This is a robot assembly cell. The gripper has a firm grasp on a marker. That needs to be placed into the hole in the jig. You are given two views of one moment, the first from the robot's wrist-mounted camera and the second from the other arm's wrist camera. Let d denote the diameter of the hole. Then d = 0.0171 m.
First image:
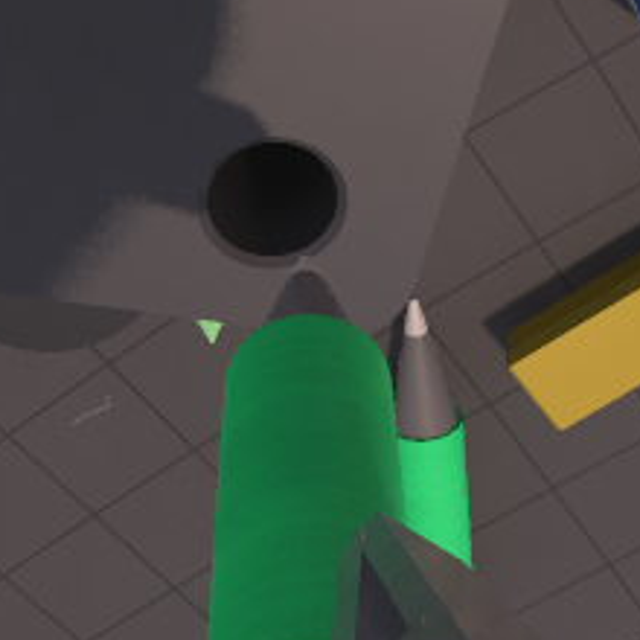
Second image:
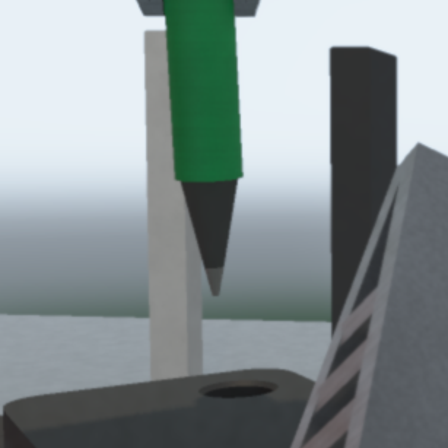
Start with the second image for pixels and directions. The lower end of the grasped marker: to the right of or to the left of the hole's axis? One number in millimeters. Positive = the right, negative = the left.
-5.2
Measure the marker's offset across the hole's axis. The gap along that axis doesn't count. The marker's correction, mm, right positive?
5.2 mm
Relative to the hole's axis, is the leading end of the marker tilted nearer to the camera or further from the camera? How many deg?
Further, 4°
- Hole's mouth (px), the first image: (272, 204)
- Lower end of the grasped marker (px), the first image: (305, 261)
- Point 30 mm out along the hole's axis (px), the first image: (280, 320)
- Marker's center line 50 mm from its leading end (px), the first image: (310, 503)
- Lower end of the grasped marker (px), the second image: (215, 295)
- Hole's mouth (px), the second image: (238, 388)
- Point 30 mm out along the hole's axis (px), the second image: (237, 271)
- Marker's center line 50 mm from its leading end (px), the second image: (204, 95)
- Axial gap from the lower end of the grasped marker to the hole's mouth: 23.9 mm
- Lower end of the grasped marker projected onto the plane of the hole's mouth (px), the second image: (217, 389)
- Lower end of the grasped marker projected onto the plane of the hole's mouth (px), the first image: (296, 175)
